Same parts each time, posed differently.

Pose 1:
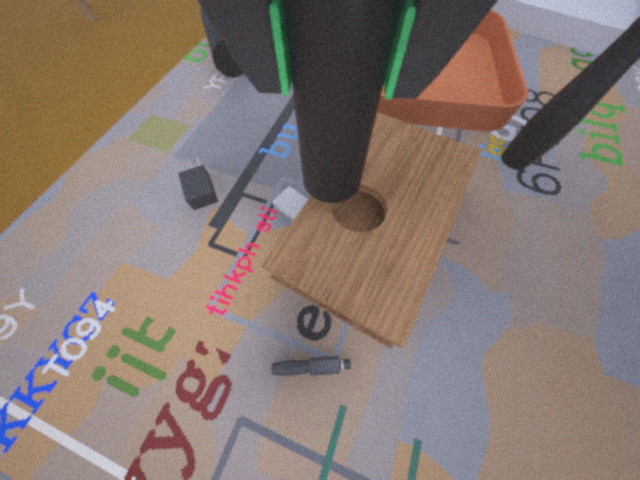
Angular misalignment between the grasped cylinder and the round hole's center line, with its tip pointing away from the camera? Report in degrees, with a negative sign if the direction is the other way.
0.0

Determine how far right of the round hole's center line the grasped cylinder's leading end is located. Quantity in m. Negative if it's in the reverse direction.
-0.016

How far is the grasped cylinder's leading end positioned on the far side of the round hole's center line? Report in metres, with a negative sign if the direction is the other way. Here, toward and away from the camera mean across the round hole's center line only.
0.006

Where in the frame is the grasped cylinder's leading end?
(331, 178)

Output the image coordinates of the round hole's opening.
(358, 207)

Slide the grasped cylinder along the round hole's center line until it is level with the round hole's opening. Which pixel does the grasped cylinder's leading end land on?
(330, 194)

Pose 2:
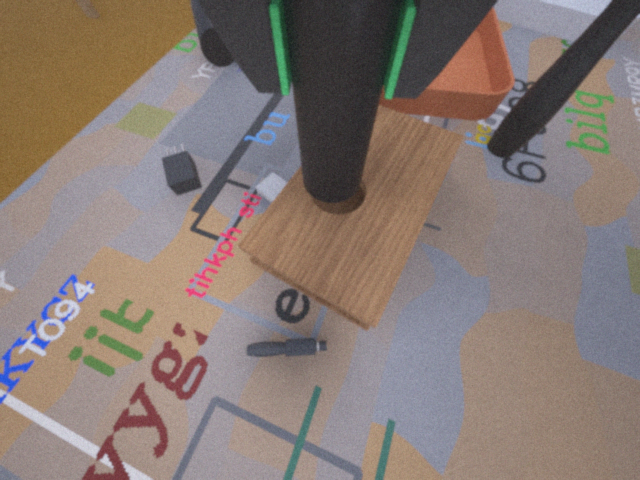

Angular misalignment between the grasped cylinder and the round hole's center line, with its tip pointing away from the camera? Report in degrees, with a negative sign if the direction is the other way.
0.0

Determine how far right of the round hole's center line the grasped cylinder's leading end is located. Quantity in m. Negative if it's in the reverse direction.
-0.004

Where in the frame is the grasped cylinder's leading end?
(331, 178)

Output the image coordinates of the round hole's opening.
(338, 190)

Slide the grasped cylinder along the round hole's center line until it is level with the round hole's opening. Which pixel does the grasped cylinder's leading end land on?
(331, 189)

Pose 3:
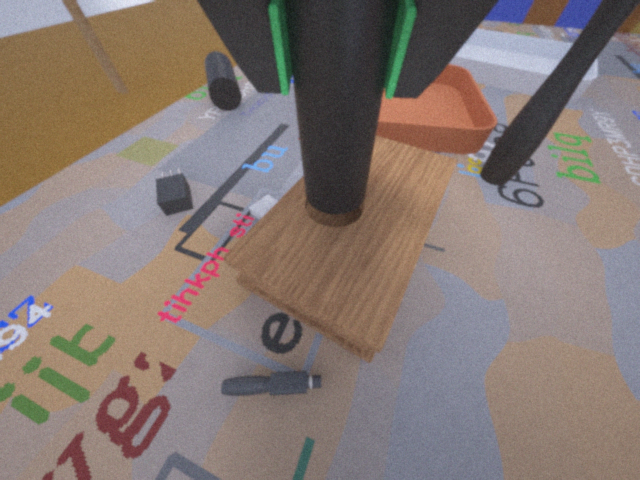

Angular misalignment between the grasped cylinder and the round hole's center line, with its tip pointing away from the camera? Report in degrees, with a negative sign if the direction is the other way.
2.4

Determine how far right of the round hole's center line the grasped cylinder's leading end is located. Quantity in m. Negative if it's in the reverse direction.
0.000

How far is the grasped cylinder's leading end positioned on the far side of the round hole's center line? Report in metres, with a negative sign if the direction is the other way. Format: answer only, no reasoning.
0.000

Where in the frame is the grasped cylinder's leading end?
(335, 191)

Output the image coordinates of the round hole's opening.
(334, 204)

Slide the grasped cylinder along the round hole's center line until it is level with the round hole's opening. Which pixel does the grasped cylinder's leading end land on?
(334, 204)

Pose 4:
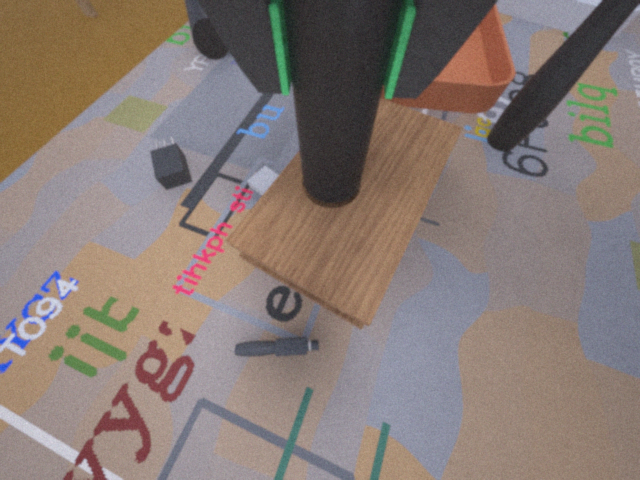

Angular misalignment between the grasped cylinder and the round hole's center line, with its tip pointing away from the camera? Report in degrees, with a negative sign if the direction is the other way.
0.0

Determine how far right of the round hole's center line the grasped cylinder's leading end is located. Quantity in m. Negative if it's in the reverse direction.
0.000

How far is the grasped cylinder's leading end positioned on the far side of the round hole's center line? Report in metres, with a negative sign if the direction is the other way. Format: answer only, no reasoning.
0.000

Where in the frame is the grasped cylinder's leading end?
(331, 178)

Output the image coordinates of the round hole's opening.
(331, 182)

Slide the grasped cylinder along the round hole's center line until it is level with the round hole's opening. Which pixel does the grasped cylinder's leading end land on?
(331, 182)

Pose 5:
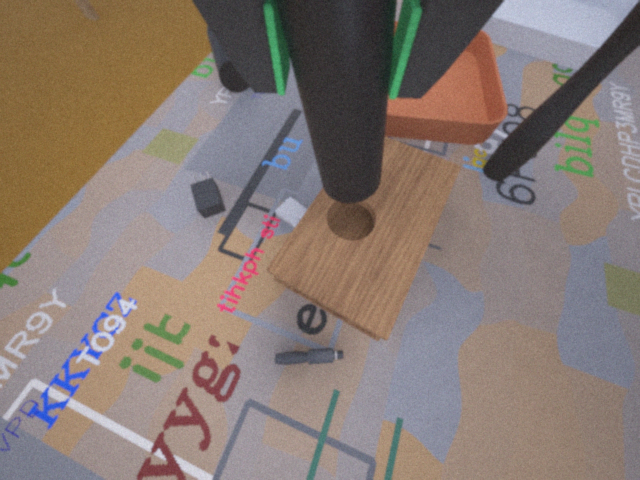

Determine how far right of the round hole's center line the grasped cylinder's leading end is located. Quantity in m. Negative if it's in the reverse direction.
-0.004

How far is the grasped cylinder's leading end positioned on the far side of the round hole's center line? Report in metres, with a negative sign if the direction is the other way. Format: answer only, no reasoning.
0.003

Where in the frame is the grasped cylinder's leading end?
(350, 178)

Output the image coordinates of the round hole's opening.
(351, 217)

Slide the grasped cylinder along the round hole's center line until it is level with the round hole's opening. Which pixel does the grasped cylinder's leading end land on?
(345, 211)

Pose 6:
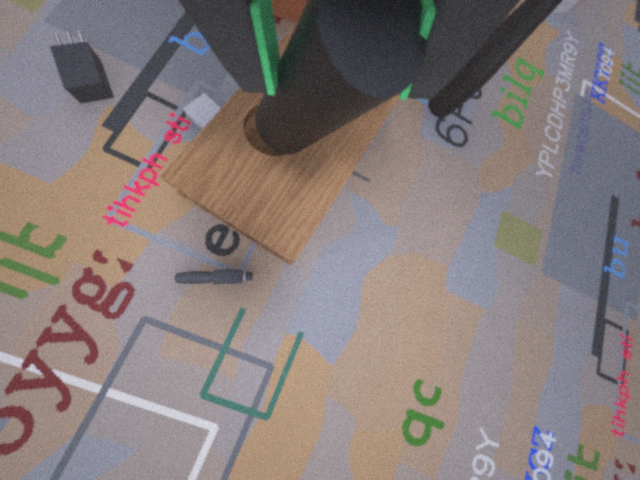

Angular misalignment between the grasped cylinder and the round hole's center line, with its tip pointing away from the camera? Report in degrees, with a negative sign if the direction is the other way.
16.5

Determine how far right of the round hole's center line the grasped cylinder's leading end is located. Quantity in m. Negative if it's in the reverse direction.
0.006

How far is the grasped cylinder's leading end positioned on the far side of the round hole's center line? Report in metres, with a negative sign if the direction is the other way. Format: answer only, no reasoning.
-0.001

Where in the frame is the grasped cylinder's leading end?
(285, 124)

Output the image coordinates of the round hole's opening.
(273, 128)

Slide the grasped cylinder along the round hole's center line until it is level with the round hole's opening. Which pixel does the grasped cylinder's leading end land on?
(284, 131)

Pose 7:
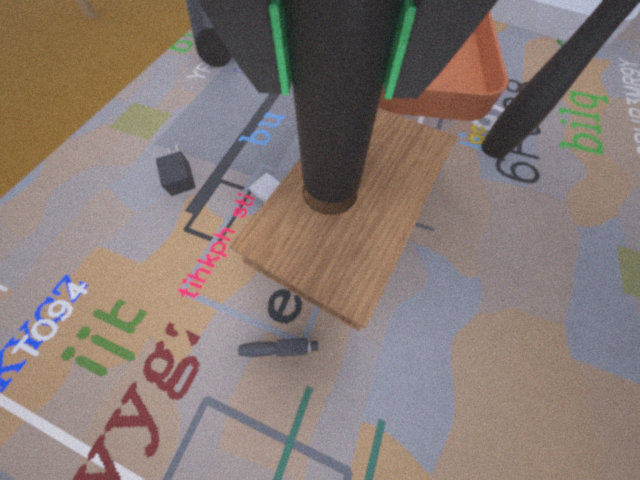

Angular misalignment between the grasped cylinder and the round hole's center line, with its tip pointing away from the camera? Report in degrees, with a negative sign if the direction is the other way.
0.0

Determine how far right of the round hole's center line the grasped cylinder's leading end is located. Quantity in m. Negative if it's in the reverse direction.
0.000

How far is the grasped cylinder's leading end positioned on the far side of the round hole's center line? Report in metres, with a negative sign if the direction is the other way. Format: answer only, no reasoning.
0.000

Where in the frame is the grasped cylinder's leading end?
(331, 178)

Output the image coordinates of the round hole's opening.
(330, 190)

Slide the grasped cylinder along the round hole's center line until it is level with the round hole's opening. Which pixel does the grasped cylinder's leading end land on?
(331, 190)
